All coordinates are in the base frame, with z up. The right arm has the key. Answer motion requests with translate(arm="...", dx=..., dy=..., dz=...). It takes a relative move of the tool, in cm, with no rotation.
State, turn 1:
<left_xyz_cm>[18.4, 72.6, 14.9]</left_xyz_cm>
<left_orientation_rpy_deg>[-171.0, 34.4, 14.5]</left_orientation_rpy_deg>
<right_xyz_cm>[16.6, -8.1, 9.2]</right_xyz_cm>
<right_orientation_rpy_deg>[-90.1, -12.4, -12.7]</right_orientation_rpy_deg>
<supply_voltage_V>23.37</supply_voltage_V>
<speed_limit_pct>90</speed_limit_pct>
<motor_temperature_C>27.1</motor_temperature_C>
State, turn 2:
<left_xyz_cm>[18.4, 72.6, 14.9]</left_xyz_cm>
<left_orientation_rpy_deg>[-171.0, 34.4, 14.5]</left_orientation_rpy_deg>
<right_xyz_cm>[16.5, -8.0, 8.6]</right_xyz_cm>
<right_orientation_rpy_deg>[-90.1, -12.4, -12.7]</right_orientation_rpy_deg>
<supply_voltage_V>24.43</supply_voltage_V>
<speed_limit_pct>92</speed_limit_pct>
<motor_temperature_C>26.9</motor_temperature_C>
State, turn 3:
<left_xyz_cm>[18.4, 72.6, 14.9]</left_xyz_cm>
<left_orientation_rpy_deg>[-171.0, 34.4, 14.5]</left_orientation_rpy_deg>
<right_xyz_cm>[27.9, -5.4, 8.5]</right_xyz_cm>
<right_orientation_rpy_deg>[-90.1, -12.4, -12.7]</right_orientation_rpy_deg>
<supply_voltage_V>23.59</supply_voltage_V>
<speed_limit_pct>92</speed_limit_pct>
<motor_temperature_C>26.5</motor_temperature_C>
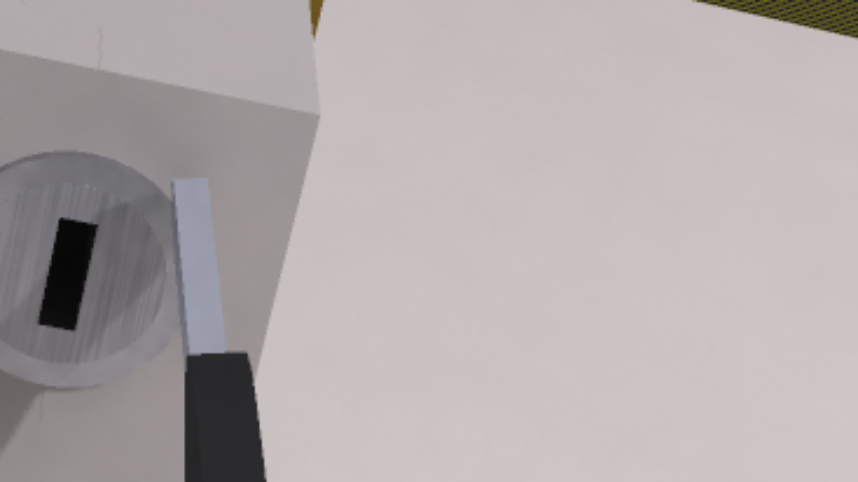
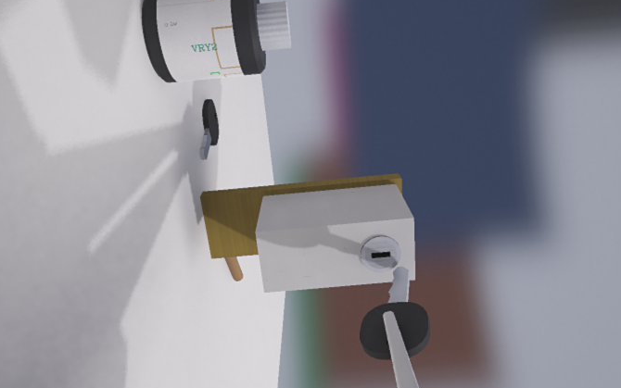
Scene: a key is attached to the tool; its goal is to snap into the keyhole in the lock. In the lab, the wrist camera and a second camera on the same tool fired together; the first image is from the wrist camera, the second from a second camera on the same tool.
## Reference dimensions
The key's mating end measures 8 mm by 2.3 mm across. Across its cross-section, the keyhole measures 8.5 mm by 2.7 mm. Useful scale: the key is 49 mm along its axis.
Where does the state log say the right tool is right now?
[27.9, -5.4, 8.5]

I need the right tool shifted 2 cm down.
translate(arm="right", dx=0.0, dy=0.0, dz=-2.0)
